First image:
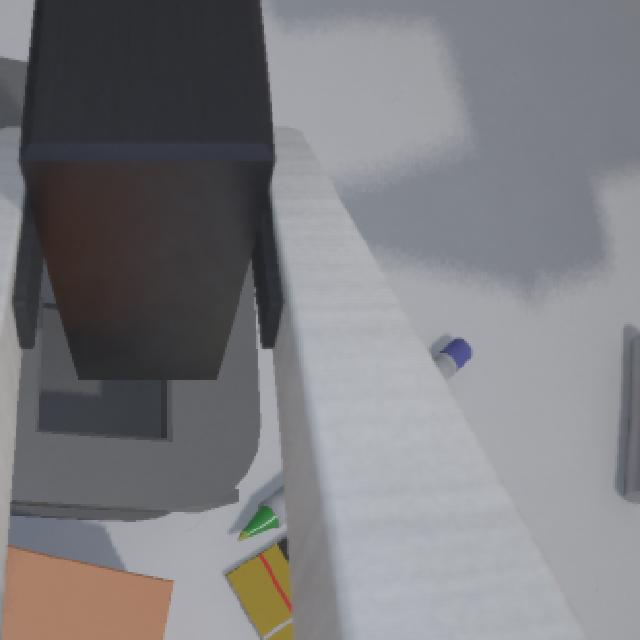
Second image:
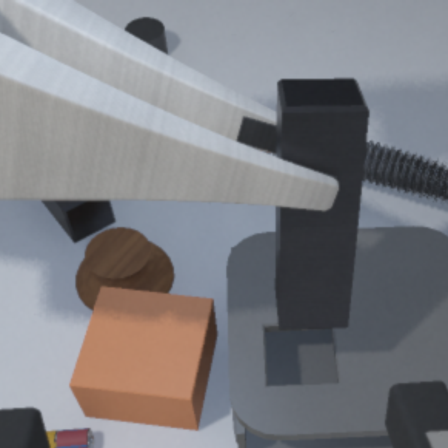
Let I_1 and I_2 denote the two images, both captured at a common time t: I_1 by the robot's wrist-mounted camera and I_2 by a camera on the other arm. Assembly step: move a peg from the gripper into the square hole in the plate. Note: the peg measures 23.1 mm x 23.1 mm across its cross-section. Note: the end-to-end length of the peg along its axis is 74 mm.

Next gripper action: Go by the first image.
Tilt the peg's rear end 18 degrees to the right, pivoting on its tip. Move the peg 2 mm toward the bottom of the picture. Then push it straight in.
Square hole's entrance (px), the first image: [105, 369]
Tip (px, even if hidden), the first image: [147, 317]
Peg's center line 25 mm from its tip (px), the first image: [147, 259]
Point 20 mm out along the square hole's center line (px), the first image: [135, 342]
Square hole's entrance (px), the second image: [300, 352]
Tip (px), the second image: [310, 310]
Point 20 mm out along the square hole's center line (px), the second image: [302, 323]
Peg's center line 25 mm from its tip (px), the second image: [313, 247]
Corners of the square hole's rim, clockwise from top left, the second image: [264, 325], [332, 322], [338, 381], [267, 384]
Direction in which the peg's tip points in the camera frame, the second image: [0.00, 0.75, 0.66]
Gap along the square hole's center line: 27 mm
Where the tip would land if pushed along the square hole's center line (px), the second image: [306, 352]
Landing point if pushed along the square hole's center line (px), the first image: [105, 358]
